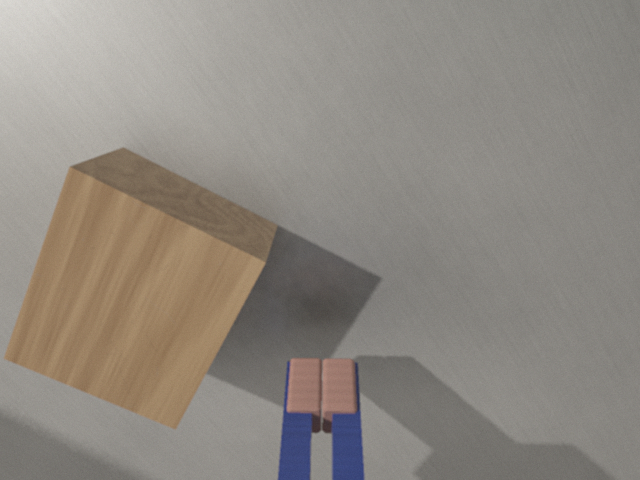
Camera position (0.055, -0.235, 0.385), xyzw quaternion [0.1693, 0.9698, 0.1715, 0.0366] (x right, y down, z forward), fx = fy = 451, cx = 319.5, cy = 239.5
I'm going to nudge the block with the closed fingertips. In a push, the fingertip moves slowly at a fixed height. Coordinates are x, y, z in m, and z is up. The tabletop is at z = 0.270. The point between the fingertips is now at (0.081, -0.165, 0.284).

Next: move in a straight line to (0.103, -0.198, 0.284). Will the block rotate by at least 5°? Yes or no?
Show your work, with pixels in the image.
The push goes from (322, 370) to (194, 291).
In the image, it goes mostly left.
The center of mass is at (149, 287).
The push's line passes above the center of mass.
Pushing left, above the center of mass, turns it counterclockwise.
Answer: Yes

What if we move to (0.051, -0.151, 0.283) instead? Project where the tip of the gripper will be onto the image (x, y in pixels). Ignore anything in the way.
(444, 378)
